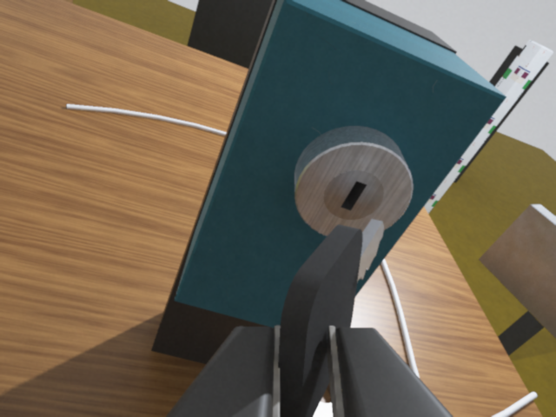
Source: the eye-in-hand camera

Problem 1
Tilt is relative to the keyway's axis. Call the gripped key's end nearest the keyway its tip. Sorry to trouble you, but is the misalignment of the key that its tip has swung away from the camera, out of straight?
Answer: Yes
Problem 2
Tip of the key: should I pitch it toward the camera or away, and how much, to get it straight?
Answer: Toward, 21°
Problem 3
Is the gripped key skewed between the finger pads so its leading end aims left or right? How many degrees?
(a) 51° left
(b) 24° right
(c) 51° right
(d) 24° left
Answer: b
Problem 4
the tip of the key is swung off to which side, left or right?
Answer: right
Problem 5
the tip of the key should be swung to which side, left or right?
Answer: left
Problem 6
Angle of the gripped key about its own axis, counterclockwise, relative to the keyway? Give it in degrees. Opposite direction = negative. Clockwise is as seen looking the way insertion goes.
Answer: +23
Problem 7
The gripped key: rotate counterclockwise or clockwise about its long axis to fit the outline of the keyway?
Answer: Clockwise
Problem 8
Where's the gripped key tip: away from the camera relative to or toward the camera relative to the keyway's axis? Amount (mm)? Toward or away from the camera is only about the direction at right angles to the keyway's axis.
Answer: Away, 6.2 mm
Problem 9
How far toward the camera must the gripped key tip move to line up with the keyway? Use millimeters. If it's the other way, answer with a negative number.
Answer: +6.2
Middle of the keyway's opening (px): [353, 196]
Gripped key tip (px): [378, 230]
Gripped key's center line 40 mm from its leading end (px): [311, 341]
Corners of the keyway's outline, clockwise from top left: [356, 180], [367, 184], [350, 210], [340, 207]
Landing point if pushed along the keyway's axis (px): [373, 213]
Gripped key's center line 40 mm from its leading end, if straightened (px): [429, 413]
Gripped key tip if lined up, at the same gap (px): [357, 212]
